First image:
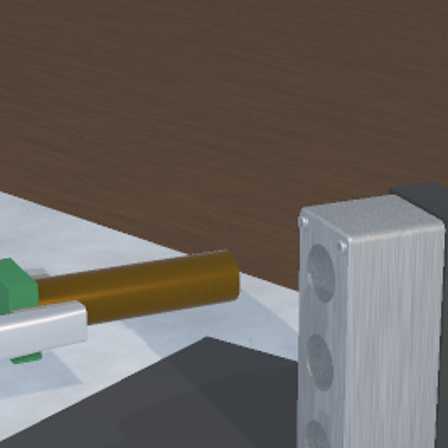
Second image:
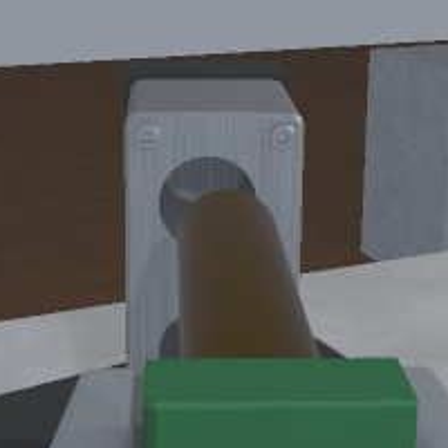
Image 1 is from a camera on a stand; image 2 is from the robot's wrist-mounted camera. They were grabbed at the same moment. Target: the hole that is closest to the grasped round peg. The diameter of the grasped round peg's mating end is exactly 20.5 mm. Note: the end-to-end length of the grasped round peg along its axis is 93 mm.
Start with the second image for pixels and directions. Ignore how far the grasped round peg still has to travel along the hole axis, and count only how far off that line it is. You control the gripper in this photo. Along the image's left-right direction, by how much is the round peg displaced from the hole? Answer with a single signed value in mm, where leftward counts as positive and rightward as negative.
-3 mm
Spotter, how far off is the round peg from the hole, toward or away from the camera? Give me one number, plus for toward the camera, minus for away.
+6 mm
